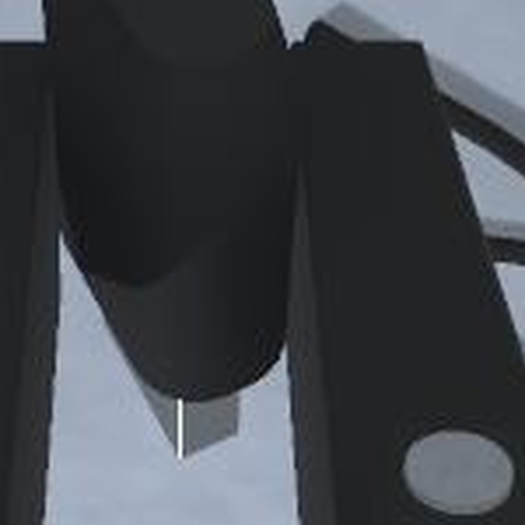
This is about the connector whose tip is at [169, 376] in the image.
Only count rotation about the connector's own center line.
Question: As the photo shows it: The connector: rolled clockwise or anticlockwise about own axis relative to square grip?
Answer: anticlockwise
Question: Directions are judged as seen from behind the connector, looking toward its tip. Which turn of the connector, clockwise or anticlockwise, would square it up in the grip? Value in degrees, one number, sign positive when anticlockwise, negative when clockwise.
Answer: -26.5
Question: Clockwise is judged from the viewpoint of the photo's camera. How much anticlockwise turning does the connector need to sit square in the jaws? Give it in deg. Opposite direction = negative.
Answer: -26.5
